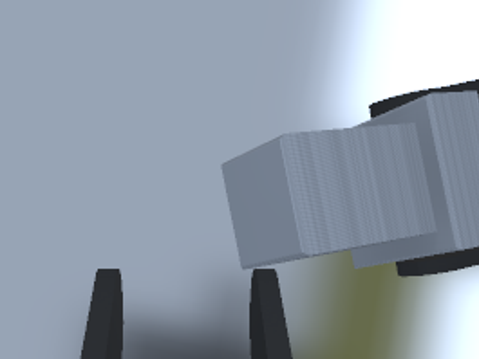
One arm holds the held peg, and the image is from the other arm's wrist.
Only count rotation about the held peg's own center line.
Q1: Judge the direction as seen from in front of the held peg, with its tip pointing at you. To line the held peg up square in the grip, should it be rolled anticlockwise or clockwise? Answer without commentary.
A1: Clockwise
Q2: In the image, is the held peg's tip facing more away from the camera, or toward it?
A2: Toward
